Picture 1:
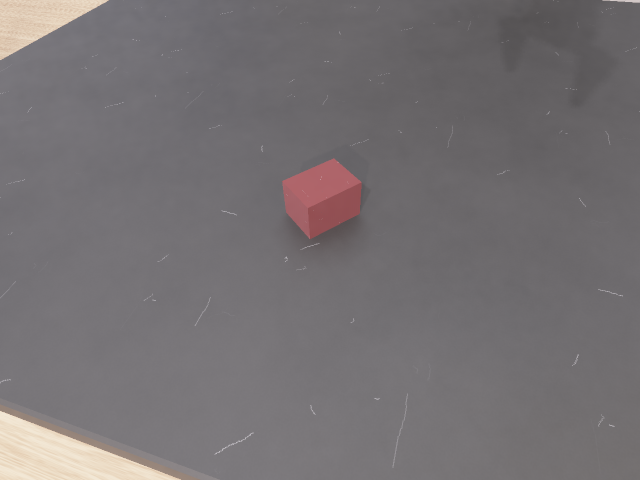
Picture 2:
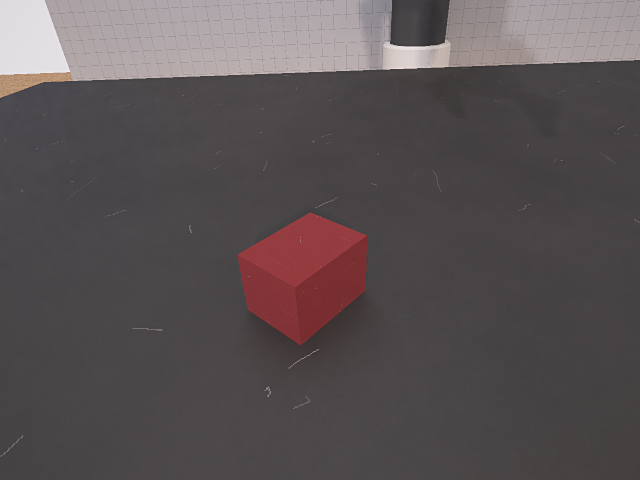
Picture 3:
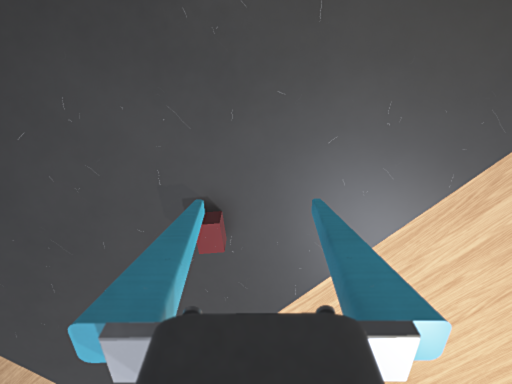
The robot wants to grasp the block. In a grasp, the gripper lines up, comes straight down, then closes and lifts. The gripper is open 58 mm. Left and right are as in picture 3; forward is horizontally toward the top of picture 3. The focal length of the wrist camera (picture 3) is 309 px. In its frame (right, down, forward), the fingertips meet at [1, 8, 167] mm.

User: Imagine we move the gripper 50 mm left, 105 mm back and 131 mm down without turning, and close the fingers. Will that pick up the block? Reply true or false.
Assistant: true

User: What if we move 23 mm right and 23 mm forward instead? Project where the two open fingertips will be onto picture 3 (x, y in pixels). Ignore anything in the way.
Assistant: [247, 167] and [361, 166]

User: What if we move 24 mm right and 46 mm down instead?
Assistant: [249, 173] and [335, 172]
